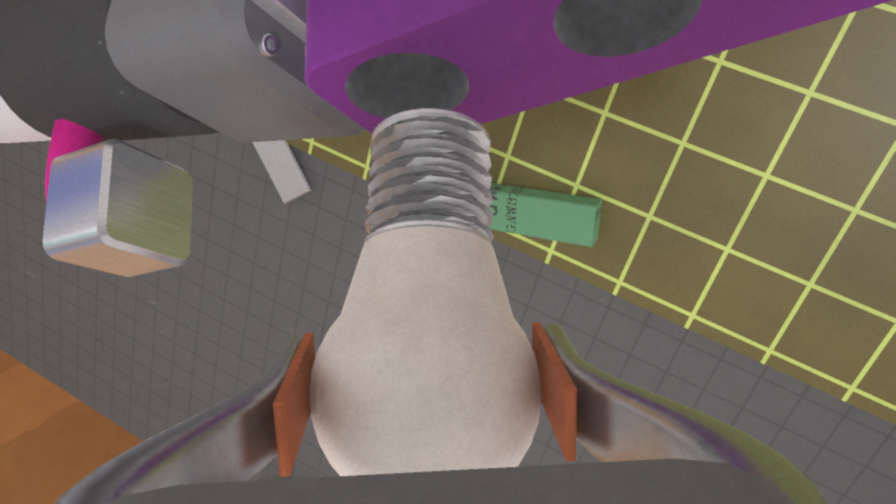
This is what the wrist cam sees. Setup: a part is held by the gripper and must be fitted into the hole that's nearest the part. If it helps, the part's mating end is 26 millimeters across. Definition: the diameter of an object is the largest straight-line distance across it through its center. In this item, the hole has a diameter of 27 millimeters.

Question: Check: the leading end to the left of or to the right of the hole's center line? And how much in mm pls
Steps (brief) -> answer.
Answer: Leading end at [430, 139], hole at [407, 89]
Gap along the axis ≈ 12.6 mm
Pushed straight in, it lands at [429, 87]
Its miss has a component of 21.5 px to the right
Scale that way ≈ 4.59 px/mm
Offset = 21.5 / 4.59 = 4.7 mm
Answer: 4.7 mm right
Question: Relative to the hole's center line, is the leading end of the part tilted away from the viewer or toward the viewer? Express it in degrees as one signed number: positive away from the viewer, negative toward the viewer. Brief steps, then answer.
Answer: If it were straight, the part would be seen about 62° from end-on
It's seen about 59° from end-on
Its rear end leans 62 - 59 = 3° toward the viewer, so its leading end points away from the viewer
Answer: 3
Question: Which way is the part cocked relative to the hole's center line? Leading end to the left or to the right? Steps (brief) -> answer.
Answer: Leading end at [430, 139]
50 mm back along its center line: [426, 373]
If it were straight, that would be at [439, 376]
The difference has a component of 12.9 px to the left
At about 5.34 px/mm, that's 12.9 / 5.34 = 2.4 mm
Its rear end leans asin(2.4 / 50) = 3° that way, so its leading end points to the right
Answer: Right
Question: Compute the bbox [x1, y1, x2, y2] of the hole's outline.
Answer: [345, 52, 469, 120]
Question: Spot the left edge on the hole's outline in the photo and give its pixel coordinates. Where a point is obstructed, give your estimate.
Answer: [345, 90]
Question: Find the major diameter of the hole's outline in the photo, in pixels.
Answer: 124
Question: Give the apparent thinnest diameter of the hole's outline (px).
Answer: 67
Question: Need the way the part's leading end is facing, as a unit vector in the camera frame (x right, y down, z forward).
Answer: [0.01, -0.93, 0.37]
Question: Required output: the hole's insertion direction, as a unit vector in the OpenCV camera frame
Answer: [-0.04, -0.95, 0.32]
